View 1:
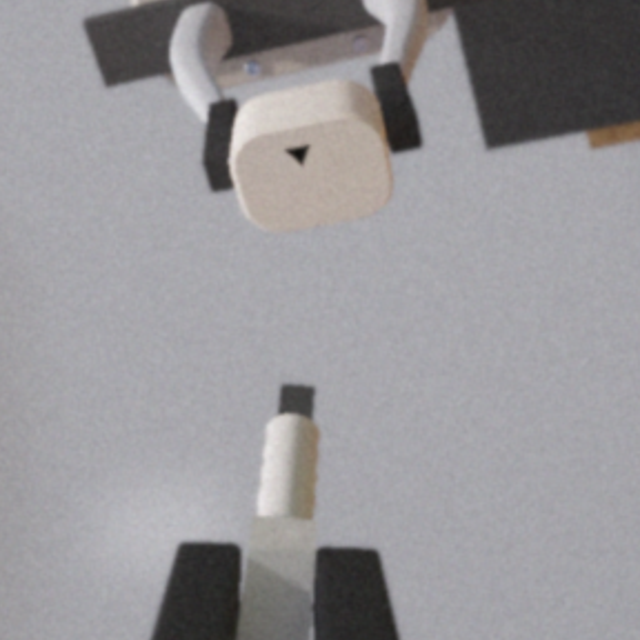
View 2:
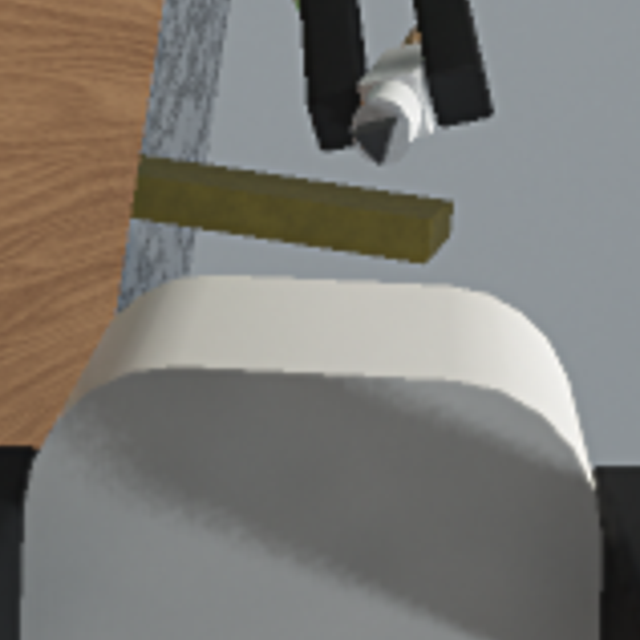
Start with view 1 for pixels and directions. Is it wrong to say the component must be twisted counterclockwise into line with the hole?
No
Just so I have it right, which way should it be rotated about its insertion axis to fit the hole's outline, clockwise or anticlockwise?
Anticlockwise
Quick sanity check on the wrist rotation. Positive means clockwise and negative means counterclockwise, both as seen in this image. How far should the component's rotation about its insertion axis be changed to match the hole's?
-15°
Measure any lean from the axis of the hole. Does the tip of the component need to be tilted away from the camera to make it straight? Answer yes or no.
yes
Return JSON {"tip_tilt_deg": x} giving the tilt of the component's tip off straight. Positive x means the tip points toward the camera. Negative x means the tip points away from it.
{"tip_tilt_deg": 4}
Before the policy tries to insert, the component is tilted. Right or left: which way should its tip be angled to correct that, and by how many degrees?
Left, 4 degrees
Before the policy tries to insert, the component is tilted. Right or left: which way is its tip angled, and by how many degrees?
Right, 4 degrees
